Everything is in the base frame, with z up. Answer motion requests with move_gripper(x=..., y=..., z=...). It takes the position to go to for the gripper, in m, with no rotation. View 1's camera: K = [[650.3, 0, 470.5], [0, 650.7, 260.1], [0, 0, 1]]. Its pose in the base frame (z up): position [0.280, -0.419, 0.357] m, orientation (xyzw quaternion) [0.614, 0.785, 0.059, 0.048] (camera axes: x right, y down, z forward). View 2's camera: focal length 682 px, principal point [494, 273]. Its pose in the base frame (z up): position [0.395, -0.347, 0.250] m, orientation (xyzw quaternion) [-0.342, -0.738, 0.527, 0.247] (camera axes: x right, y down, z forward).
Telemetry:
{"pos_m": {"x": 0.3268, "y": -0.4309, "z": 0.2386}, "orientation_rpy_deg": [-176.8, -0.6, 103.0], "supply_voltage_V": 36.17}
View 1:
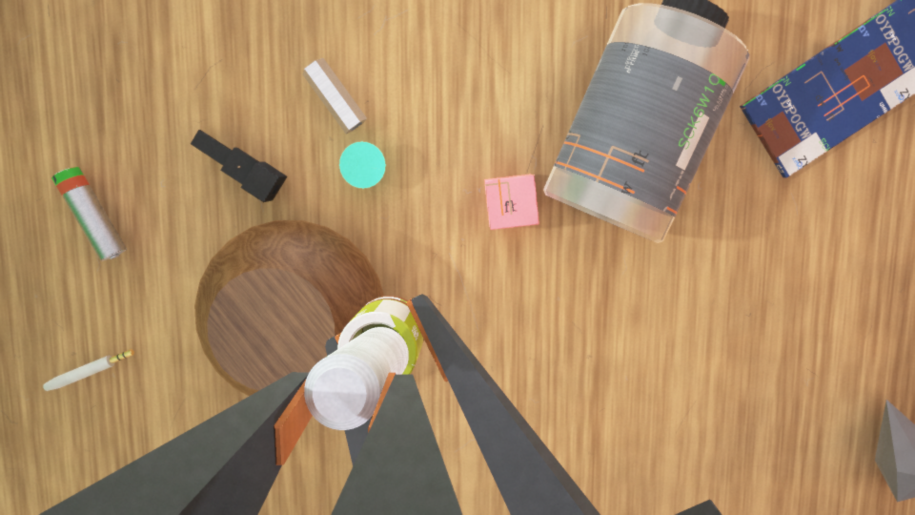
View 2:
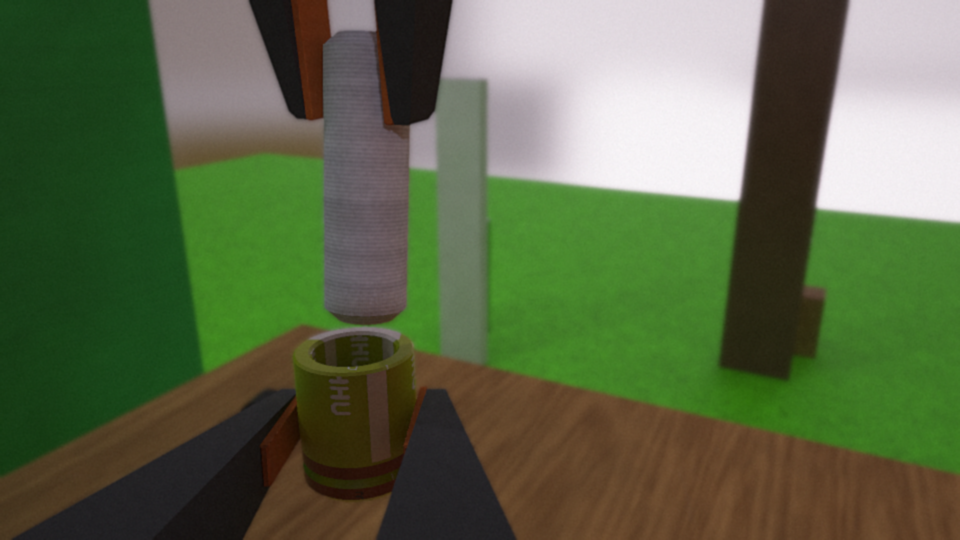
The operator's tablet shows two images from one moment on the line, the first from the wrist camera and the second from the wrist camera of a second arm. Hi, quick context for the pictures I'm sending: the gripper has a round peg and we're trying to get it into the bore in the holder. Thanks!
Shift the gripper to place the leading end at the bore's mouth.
move_gripper(x=0.3283, y=-0.4325, z=0.2332)
